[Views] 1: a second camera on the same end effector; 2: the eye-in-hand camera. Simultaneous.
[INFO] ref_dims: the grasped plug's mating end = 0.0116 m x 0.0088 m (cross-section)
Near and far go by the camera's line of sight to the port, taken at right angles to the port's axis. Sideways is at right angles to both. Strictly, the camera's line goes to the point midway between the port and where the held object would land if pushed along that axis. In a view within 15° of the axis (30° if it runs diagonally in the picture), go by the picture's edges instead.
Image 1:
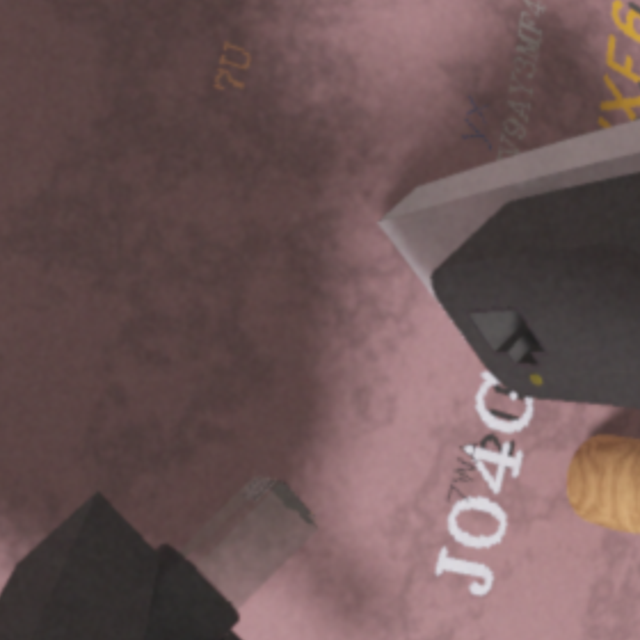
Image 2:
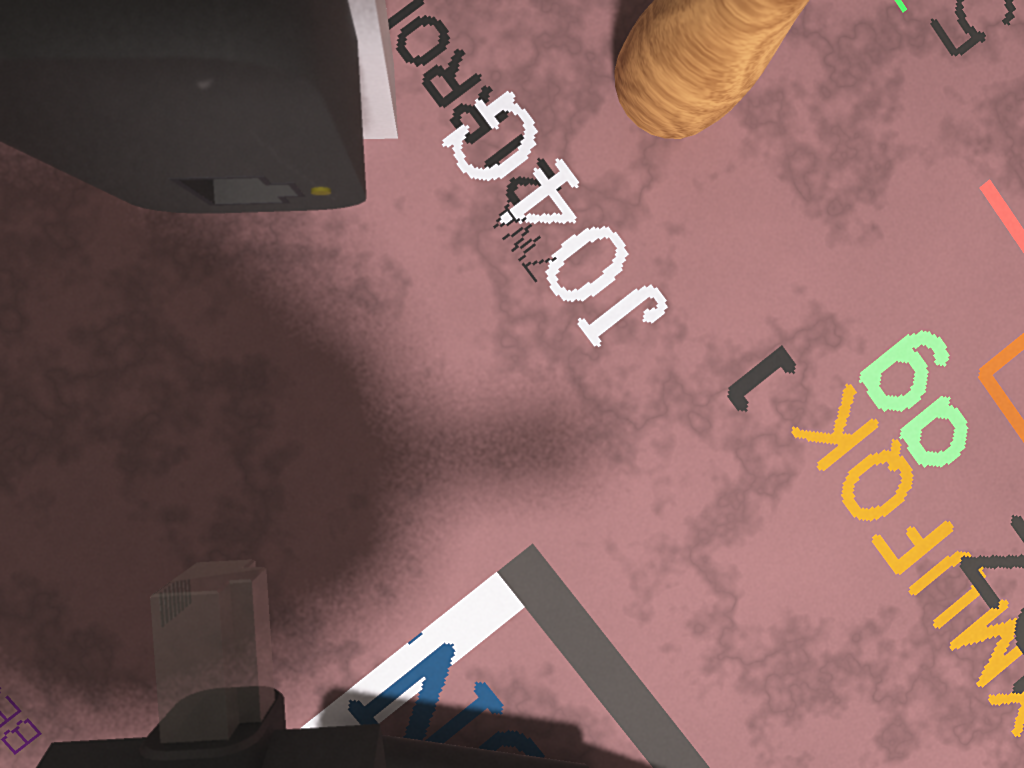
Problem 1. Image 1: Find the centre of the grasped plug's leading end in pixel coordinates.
(285, 495)

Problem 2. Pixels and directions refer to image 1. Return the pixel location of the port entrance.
(505, 332)

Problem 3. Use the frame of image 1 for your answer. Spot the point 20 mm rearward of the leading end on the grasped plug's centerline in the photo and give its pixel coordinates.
(174, 605)

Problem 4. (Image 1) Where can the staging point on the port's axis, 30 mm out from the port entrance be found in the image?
(363, 476)

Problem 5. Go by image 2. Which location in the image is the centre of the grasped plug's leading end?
(206, 575)

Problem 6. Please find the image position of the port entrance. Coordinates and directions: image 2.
(234, 191)

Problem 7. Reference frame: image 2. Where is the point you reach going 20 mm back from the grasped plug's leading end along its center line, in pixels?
(219, 762)

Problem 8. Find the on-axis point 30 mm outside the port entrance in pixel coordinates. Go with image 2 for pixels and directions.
(253, 483)

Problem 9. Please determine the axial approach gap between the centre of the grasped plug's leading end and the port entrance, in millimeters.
39.4 mm

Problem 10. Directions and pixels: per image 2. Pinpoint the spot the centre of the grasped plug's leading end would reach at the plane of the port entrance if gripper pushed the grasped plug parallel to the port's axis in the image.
(180, 194)

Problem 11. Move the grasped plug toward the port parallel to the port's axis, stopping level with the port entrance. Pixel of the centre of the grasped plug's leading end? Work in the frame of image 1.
(482, 301)

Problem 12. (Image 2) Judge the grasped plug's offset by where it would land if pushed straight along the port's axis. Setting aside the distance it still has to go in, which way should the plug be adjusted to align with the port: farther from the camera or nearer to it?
Nearer

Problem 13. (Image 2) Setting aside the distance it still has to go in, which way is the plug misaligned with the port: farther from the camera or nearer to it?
Farther

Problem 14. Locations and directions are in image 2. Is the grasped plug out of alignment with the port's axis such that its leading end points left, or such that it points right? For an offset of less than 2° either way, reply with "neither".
neither

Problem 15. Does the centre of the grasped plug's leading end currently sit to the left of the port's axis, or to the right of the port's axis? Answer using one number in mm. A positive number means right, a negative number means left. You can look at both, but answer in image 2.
-5.2

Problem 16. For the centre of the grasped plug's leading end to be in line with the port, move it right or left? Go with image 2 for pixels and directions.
right

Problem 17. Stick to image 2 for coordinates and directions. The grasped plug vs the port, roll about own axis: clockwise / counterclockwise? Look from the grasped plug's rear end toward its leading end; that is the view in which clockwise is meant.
counterclockwise

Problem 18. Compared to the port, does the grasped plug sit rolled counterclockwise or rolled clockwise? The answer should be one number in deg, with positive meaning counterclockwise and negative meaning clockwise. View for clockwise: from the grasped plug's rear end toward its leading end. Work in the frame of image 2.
5

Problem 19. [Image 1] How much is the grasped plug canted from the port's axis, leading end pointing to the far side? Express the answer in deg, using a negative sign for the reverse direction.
0

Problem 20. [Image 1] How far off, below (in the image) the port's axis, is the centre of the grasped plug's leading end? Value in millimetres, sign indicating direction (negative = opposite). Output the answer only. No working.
-5.4

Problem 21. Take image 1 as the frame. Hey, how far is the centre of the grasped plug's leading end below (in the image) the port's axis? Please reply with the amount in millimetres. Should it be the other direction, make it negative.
-5.4
